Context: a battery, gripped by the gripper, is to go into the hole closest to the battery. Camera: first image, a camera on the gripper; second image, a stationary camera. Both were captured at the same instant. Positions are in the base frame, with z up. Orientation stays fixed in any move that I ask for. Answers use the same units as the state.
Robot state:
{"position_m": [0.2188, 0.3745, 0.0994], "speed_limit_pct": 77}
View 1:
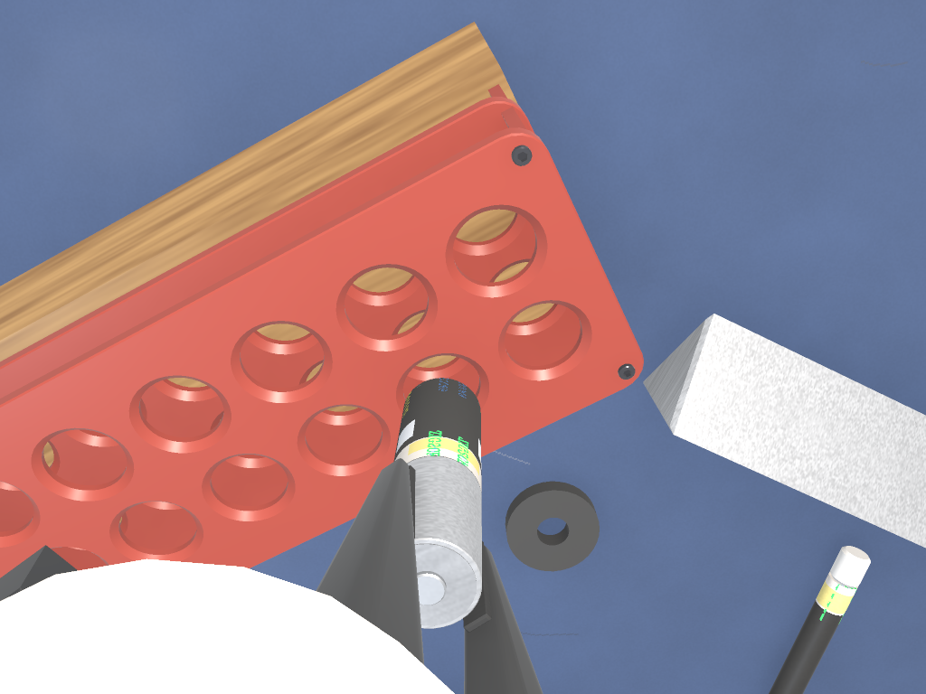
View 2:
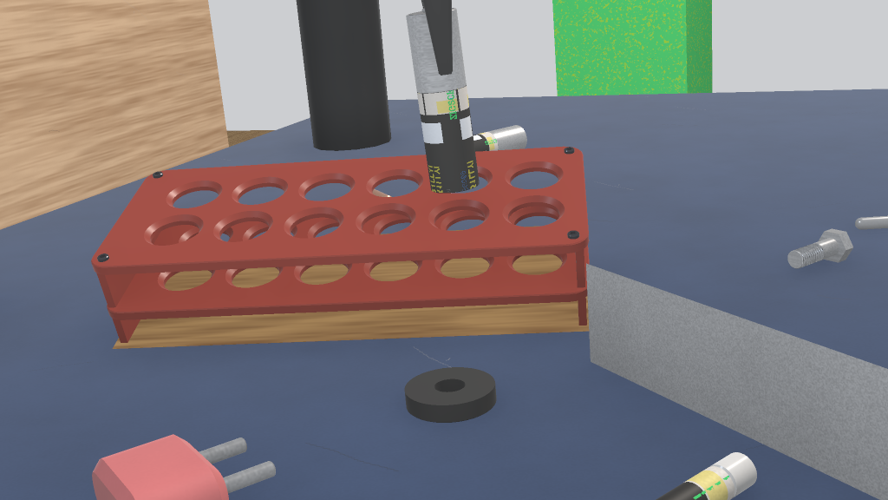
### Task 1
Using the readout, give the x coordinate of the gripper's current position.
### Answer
0.2188
